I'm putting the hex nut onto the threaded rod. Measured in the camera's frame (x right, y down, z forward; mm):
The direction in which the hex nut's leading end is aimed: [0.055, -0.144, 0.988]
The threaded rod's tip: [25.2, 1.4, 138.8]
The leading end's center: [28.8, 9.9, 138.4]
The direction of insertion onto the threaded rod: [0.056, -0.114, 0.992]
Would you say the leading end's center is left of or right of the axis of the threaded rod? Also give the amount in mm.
4 mm right
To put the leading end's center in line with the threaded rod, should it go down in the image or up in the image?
Up
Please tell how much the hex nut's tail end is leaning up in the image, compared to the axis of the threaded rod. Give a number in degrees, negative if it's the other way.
-2
